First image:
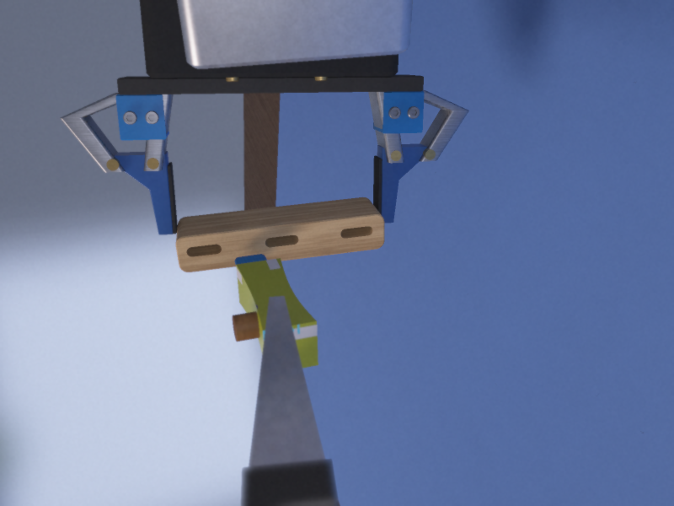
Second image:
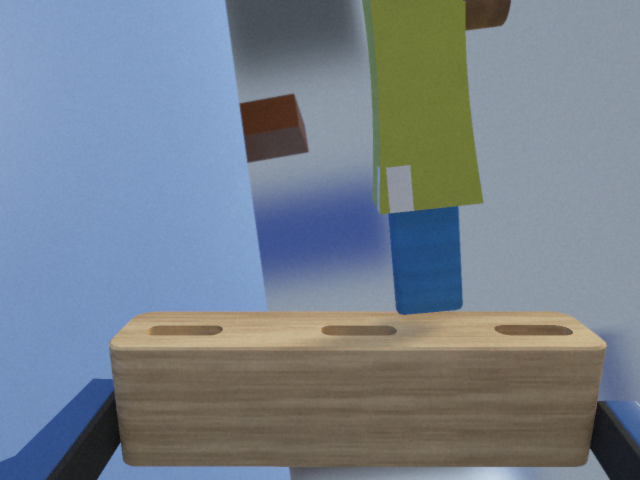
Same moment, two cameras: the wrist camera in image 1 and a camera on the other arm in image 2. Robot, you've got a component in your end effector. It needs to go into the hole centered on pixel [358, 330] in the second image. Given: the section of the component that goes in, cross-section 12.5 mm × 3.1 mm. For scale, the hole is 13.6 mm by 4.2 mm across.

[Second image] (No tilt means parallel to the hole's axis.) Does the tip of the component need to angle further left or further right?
Further left

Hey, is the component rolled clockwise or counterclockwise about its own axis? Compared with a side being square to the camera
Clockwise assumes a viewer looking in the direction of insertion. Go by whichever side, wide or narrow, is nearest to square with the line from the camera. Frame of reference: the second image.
counterclockwise

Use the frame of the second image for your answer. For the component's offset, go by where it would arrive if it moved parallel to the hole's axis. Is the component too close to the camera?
No.

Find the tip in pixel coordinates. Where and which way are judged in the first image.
(249, 258)

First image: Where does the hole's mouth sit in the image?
(282, 241)

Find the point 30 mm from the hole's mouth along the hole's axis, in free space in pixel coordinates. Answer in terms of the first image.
(291, 272)

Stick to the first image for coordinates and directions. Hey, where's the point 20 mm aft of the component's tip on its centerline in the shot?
(259, 279)

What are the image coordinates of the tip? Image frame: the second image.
(429, 309)

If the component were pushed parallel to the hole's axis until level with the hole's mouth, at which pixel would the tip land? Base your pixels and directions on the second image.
(428, 318)

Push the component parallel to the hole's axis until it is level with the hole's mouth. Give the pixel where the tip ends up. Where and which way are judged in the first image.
(249, 256)
